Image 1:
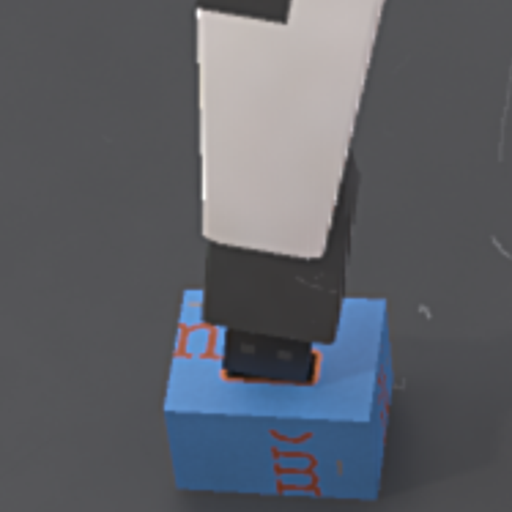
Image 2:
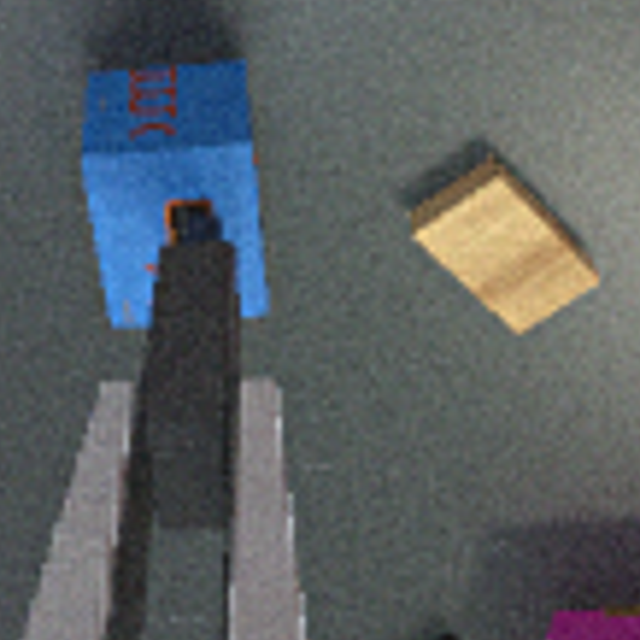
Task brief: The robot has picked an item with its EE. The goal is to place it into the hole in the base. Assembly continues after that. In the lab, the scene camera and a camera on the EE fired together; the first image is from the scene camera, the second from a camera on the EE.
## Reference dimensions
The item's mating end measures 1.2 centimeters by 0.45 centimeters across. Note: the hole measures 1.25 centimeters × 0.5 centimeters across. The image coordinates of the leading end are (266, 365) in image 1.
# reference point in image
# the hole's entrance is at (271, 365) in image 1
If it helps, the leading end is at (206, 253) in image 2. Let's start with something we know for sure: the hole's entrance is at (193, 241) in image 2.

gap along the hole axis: 2 mm
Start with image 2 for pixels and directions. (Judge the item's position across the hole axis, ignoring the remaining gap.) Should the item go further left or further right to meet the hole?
left
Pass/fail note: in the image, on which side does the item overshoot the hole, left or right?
Right
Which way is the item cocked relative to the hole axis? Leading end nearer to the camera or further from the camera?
further
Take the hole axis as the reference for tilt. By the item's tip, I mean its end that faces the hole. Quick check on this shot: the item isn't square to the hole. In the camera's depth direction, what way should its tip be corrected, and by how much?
Toward the camera, 8.0°
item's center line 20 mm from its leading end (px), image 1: (276, 273)
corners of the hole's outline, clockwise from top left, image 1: (229, 348), (317, 353), (313, 382), (224, 377)
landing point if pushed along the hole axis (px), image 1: (267, 374)
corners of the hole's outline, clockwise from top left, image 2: (168, 205), (207, 201), (216, 275), (178, 278)
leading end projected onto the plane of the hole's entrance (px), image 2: (205, 242)
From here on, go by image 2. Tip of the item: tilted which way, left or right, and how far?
3.6° to the right
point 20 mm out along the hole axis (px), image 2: (195, 347)
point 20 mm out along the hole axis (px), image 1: (259, 278)
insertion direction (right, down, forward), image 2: [-0.08, -0.48, 0.87]
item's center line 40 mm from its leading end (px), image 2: (190, 451)
